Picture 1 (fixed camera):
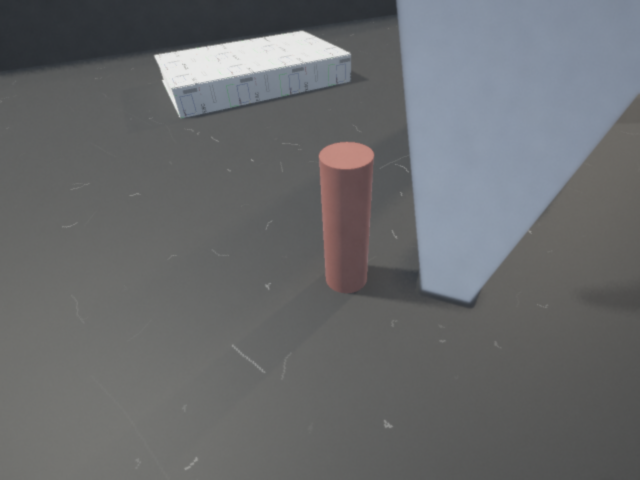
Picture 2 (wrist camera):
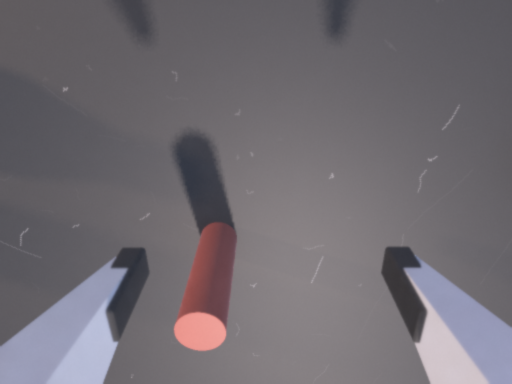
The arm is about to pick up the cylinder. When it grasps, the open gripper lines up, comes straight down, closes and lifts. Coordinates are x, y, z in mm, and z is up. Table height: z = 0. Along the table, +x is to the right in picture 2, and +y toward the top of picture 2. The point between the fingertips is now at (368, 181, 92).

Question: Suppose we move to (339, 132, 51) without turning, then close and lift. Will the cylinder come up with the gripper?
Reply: Yes.

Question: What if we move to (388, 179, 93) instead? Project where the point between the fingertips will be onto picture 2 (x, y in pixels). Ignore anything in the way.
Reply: (323, 268)

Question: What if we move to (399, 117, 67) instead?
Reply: (326, 338)

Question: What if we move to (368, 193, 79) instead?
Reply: (264, 212)

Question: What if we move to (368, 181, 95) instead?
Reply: (264, 265)

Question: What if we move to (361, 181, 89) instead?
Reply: (246, 254)

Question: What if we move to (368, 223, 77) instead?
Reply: (265, 132)

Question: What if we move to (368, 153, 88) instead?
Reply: (263, 313)

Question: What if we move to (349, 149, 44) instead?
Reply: (227, 254)
